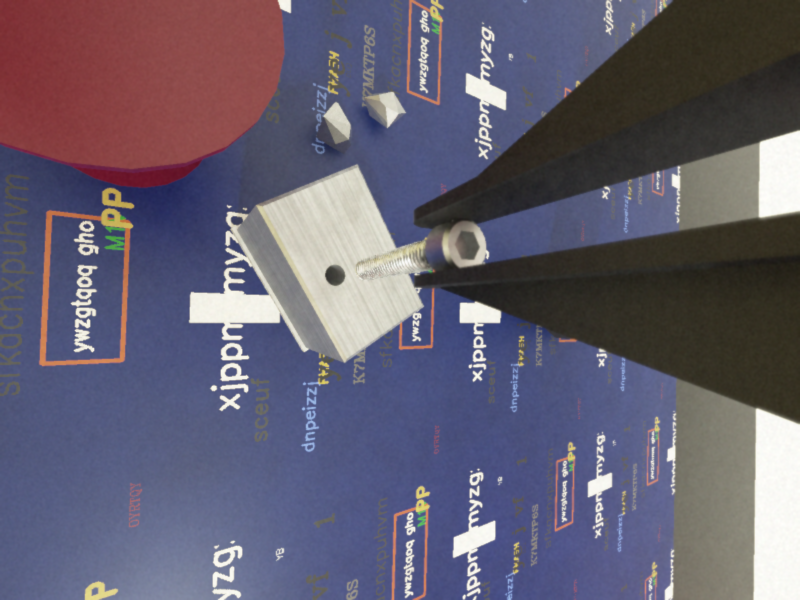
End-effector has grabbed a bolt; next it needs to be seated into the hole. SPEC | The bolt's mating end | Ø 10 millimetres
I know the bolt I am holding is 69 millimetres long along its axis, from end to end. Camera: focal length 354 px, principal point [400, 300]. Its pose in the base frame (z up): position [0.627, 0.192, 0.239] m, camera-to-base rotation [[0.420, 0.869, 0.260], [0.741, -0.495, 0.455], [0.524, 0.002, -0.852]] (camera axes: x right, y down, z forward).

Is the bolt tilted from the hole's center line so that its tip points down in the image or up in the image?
Down
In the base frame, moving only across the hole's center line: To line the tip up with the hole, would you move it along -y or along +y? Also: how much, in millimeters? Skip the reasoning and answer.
-y, 4.4 mm
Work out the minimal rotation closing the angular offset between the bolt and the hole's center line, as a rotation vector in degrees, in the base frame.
[-1, 2, 0]
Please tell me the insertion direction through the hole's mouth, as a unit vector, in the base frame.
[0.00, 0.00, -1.00]
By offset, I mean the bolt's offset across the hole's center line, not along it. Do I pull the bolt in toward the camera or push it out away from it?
Pull it in toward the camera, 4.6 mm.
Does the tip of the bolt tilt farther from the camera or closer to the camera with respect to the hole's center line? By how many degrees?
Farther, 2°
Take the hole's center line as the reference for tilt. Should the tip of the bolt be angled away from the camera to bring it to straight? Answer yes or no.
no
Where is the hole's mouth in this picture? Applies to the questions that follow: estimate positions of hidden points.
[335, 275]
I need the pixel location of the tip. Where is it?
[364, 269]
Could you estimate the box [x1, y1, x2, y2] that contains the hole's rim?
[325, 264, 345, 285]
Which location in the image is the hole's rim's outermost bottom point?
[337, 285]
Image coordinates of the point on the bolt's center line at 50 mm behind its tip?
[428, 254]
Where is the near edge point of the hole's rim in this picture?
[325, 276]
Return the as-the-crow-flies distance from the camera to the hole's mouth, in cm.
17.8 cm
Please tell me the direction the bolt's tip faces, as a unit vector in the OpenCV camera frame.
[-0.49, 0.02, 0.87]
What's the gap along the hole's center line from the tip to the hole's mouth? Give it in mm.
23.8 mm
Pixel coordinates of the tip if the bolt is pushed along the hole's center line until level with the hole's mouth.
[343, 273]
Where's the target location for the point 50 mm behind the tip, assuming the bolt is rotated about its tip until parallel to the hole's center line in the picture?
[432, 258]
